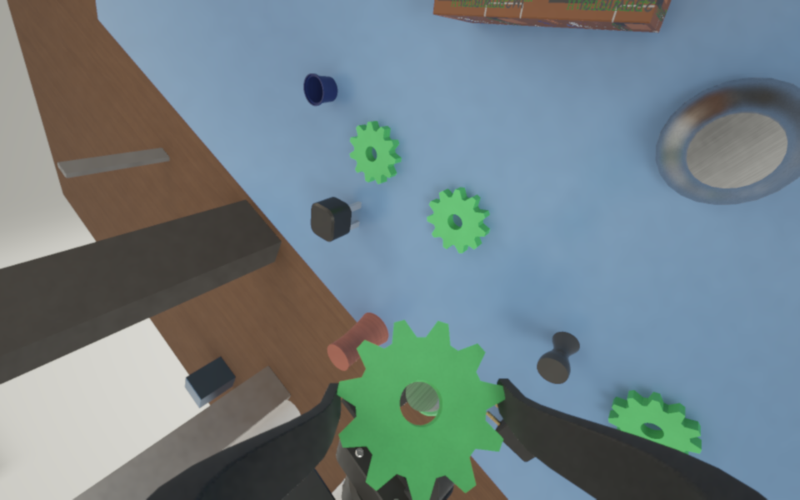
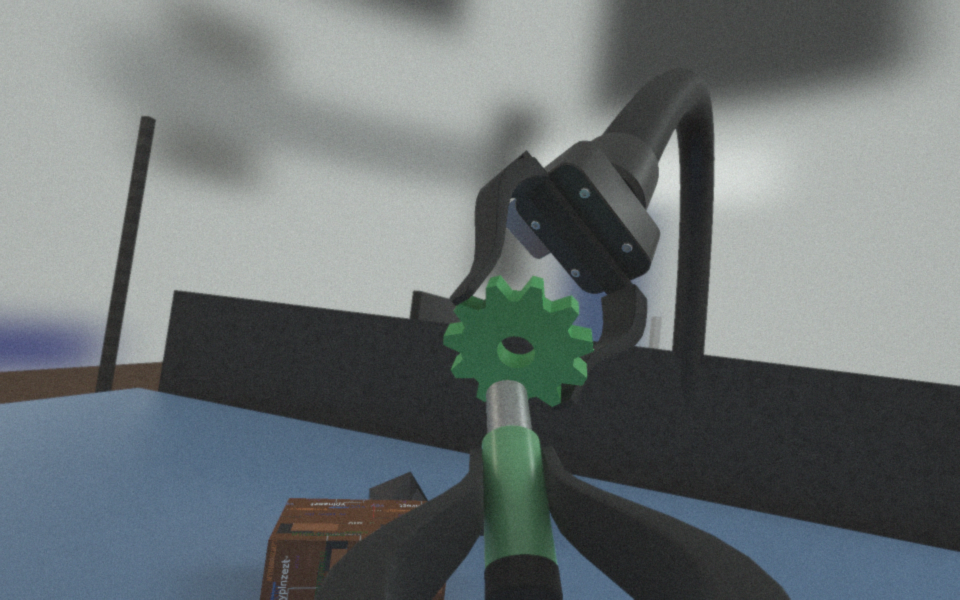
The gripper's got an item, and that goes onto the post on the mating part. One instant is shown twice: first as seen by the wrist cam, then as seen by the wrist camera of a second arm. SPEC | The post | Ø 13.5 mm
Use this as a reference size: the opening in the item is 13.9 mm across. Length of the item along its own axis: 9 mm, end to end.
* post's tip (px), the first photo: (422, 393)
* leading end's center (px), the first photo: (419, 402)
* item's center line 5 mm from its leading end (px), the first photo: (420, 403)
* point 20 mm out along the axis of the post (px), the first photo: (411, 390)
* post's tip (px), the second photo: (506, 394)
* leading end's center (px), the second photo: (515, 352)
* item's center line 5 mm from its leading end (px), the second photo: (517, 345)
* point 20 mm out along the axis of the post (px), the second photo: (502, 352)
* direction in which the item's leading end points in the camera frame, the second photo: [-0.19, 0.44, -0.88]
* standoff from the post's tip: 19 mm
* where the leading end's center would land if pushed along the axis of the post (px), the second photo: (520, 392)
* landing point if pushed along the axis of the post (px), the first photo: (428, 404)
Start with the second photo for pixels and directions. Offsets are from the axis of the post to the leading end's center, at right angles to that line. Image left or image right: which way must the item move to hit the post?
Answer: Image left
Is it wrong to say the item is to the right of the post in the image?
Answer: No
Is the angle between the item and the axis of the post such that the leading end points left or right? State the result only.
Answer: left
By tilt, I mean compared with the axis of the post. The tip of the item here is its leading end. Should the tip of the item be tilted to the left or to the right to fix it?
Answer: The tip should be tilted to the right.
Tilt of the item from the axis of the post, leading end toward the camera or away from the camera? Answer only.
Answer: toward
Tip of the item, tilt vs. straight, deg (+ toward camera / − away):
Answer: 11°
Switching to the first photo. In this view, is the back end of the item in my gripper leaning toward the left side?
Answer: No
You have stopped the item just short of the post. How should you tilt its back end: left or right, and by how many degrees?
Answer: Left, 15°
